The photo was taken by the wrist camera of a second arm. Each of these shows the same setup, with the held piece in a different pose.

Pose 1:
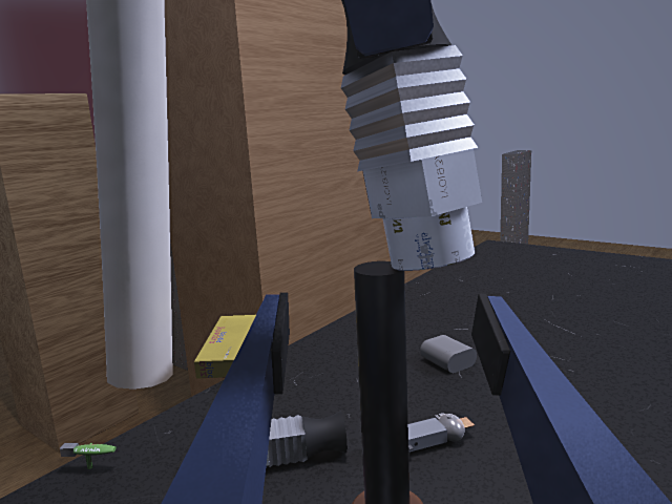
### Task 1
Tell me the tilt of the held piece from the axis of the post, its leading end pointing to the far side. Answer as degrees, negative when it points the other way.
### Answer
-5
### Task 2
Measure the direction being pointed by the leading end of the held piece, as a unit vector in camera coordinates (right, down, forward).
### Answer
[0.20, 0.97, 0.15]

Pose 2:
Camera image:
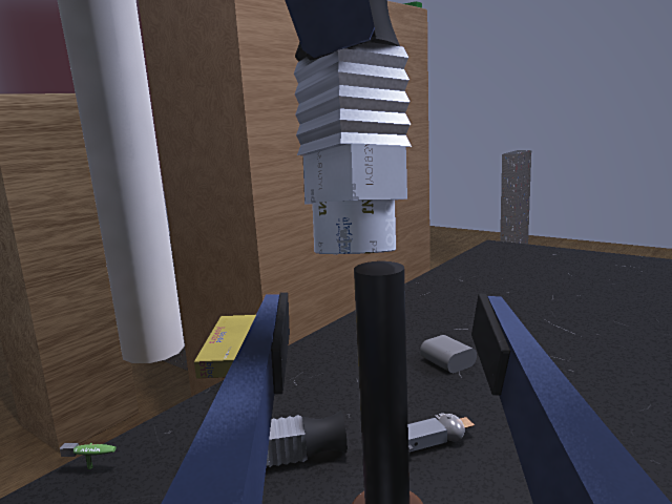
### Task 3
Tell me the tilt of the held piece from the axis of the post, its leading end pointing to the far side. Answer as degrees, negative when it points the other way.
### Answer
-11
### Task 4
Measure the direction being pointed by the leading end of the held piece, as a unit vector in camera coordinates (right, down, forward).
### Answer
[0.04, 1.00, 0.06]

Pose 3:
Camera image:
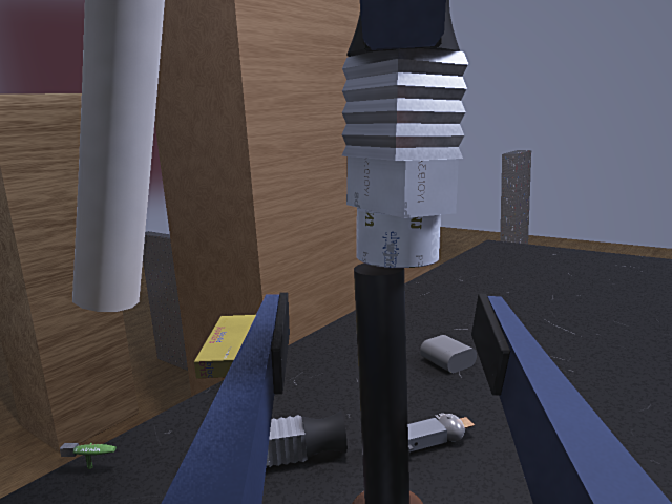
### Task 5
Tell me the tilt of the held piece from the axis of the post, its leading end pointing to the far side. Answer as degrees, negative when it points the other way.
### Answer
-2
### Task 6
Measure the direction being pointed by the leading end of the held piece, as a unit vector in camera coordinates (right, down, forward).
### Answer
[0.00, 0.98, 0.22]

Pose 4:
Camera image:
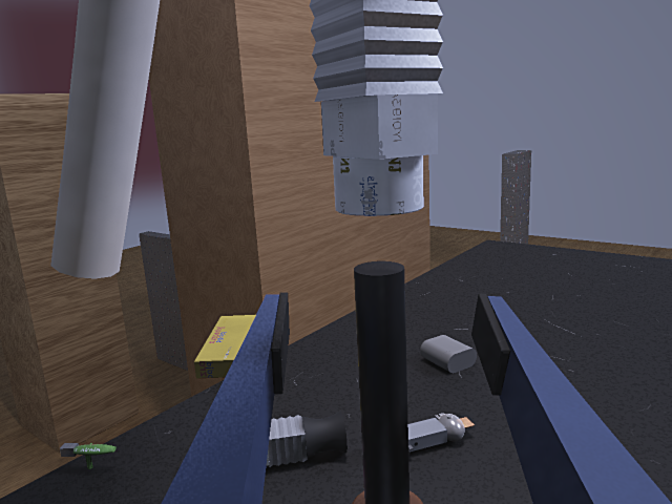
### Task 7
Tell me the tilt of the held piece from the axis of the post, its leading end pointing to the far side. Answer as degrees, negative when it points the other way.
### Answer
-1
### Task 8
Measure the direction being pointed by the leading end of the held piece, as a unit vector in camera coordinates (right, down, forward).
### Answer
[0.05, 0.97, 0.23]

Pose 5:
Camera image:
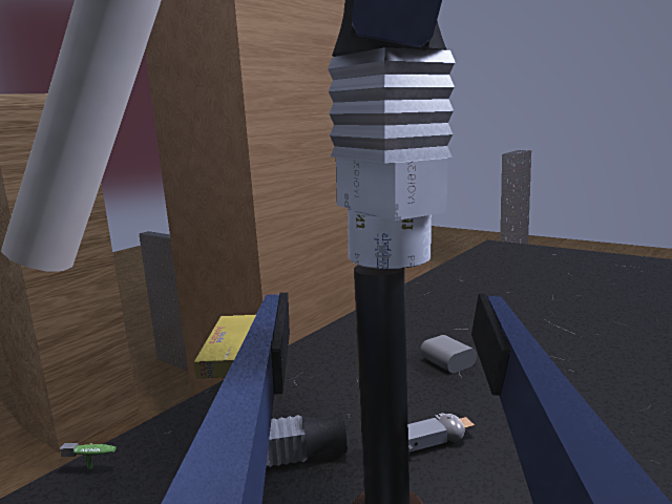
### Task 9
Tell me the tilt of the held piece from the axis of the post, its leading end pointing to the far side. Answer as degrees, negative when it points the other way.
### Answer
0
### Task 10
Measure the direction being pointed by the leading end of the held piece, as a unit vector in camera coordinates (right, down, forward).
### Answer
[0.03, 0.97, 0.25]

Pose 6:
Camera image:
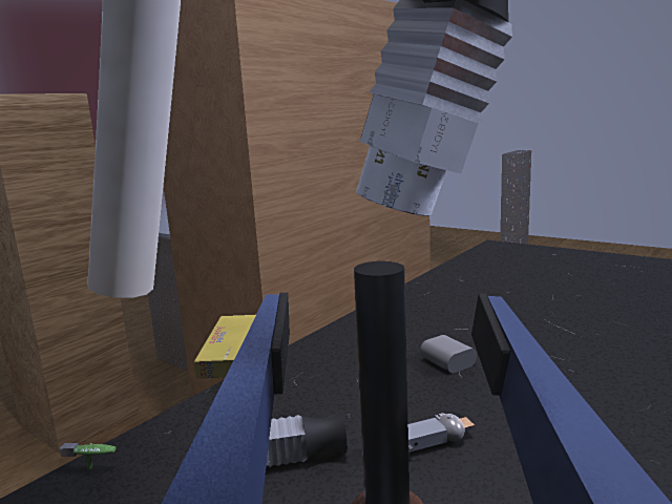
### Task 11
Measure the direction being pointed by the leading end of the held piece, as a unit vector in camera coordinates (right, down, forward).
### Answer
[-0.28, 0.93, 0.25]

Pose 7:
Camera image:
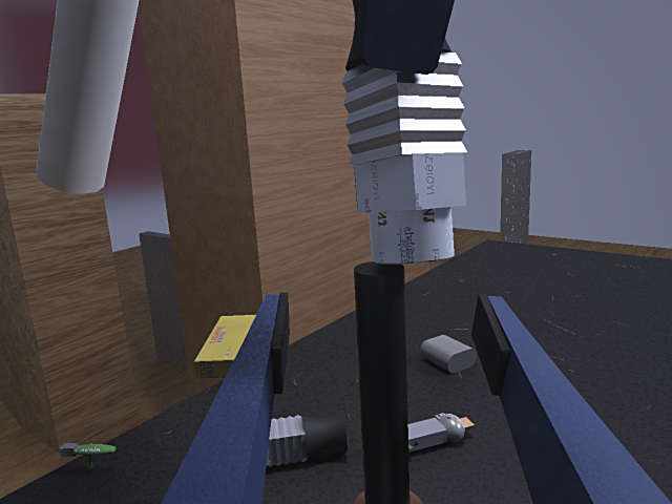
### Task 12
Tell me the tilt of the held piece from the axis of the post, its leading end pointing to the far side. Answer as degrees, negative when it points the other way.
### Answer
-10
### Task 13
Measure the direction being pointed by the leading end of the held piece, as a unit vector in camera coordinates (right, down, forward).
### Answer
[0.08, 0.99, 0.08]

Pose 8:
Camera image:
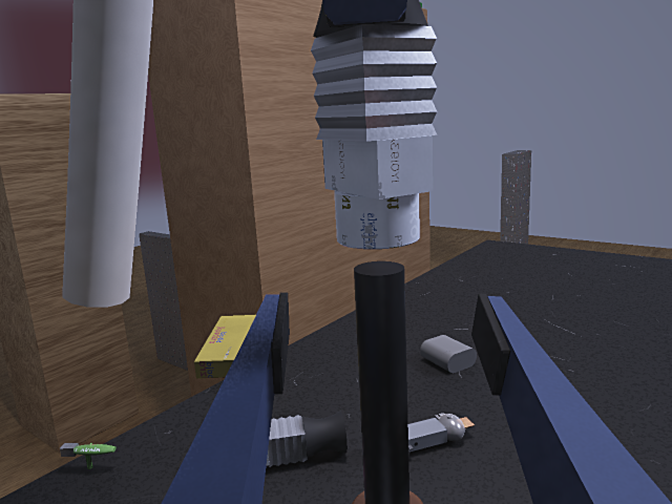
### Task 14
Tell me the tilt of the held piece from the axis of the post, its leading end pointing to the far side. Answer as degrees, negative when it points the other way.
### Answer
0
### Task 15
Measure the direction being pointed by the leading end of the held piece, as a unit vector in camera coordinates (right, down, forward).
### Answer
[0.05, 0.97, 0.25]
